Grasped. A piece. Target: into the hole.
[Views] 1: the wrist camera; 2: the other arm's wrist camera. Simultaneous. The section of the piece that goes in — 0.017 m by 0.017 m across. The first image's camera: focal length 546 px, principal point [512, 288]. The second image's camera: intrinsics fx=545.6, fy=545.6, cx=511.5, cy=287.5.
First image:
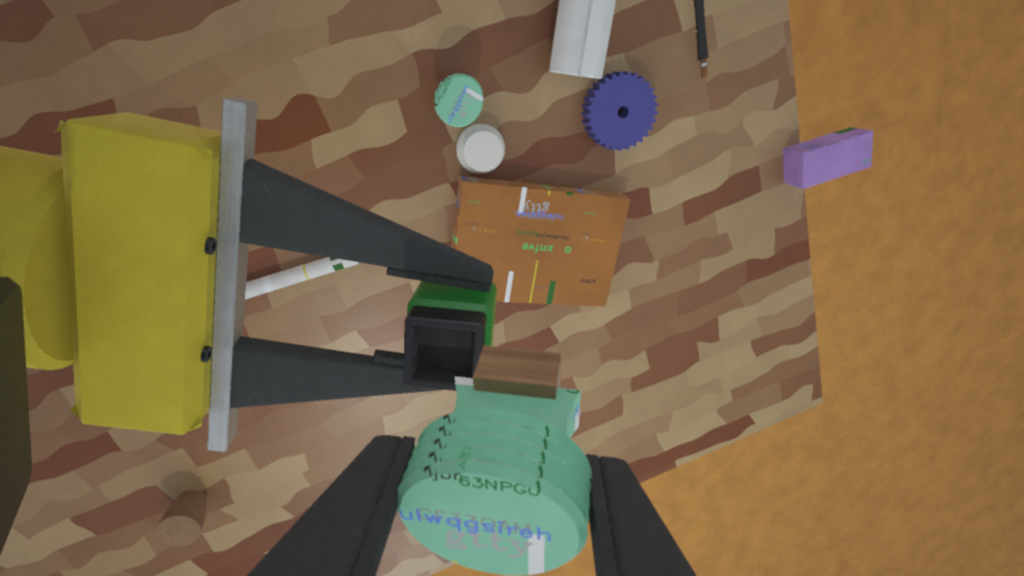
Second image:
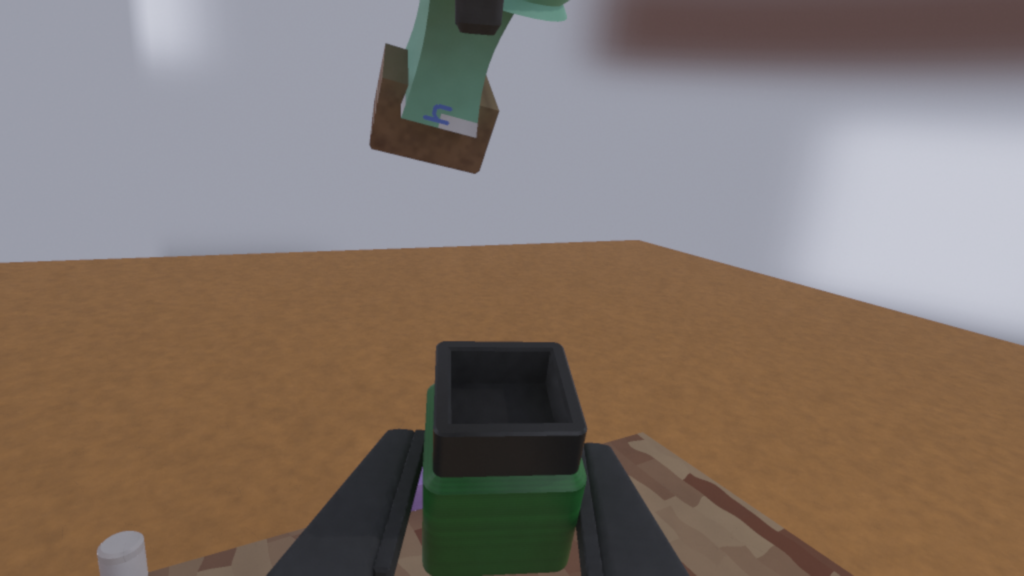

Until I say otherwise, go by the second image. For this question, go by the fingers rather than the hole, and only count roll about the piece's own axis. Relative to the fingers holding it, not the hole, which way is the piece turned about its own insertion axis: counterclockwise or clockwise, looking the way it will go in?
Counterclockwise

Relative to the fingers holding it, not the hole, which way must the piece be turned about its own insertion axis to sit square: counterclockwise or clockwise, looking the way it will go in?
Clockwise

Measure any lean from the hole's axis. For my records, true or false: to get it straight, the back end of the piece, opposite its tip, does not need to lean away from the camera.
False

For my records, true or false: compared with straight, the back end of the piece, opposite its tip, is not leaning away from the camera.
True

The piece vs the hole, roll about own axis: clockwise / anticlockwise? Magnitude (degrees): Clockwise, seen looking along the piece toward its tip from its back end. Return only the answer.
anticlockwise, 5°

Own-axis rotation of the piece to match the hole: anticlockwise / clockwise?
clockwise

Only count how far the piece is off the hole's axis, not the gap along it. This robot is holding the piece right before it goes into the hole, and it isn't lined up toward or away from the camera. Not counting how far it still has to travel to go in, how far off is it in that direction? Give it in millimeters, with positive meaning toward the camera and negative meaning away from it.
-22.0 mm

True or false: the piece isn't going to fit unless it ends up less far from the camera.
True

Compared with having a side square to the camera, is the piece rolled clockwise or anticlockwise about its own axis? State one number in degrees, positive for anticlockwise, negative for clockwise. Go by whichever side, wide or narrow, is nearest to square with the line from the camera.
7

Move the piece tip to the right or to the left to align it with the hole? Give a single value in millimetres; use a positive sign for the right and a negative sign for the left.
15.2

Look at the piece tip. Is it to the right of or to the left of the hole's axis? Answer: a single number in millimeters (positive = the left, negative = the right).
15.2

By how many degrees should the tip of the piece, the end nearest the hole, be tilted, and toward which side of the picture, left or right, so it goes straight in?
14° to the right

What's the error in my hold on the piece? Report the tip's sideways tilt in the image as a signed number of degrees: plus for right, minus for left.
-14°

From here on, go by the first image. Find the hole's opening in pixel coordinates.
[442, 356]

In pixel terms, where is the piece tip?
[523, 376]

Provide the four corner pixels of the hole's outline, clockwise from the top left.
[413, 325], [474, 331], [471, 385], [411, 379]

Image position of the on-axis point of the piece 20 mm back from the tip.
[506, 446]

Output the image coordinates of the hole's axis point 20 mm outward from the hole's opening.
[430, 392]

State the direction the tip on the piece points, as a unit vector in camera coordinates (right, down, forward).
[0.18, -0.54, 0.82]

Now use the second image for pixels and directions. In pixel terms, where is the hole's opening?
[505, 381]

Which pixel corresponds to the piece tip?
[423, 140]

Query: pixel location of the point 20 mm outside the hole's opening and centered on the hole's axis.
[517, 274]

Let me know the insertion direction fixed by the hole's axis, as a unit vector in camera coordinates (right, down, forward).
[-0.09, 0.86, 0.50]

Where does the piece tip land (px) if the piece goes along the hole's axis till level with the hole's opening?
[422, 304]

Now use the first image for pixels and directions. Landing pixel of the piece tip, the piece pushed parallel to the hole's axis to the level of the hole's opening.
[525, 319]

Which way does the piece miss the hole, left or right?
right

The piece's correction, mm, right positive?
-21.0 mm
